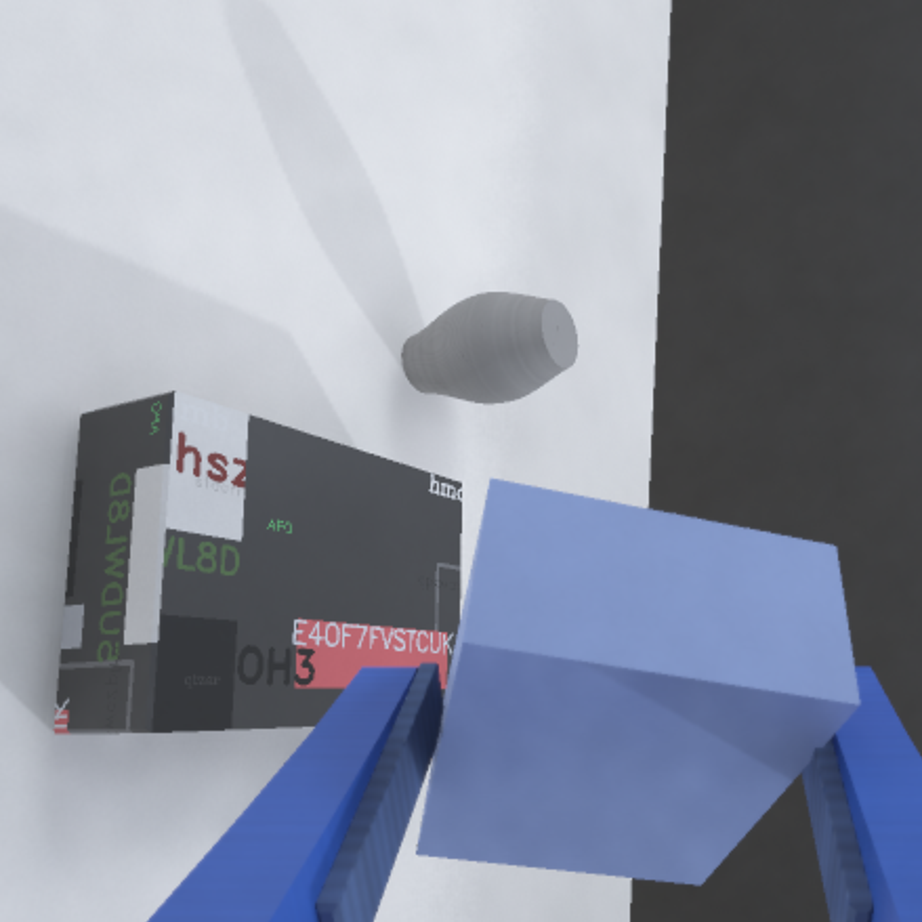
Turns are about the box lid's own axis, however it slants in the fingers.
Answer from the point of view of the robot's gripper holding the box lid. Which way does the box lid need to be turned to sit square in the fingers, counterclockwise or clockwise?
Counterclockwise
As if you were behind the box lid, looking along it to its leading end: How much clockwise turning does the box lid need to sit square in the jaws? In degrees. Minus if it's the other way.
-16
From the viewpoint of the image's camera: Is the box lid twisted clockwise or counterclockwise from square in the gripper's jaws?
Clockwise
